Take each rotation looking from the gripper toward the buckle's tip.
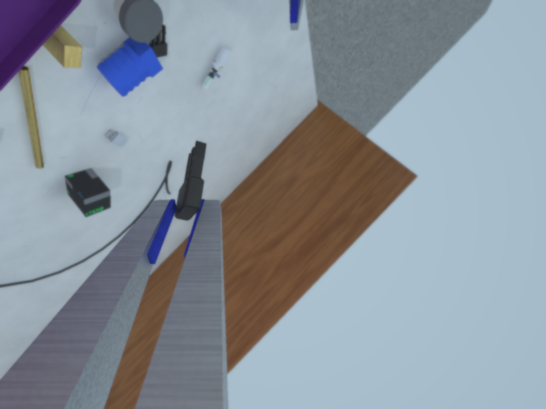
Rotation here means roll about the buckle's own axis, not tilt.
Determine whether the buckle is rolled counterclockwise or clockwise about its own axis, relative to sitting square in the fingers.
clockwise
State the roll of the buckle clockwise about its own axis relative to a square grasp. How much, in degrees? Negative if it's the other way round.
27
